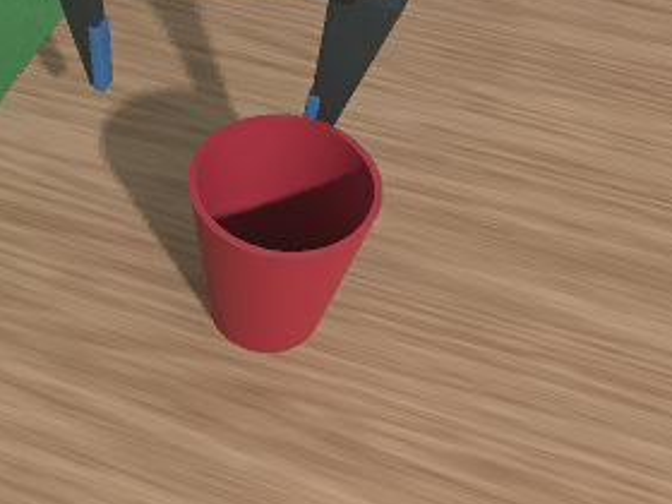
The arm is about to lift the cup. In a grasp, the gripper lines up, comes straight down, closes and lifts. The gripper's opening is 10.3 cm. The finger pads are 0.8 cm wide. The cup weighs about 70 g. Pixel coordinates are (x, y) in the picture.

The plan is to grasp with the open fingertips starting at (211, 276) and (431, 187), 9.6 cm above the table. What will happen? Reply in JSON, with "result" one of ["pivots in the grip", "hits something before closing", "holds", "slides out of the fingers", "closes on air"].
{"result": "closes on air"}
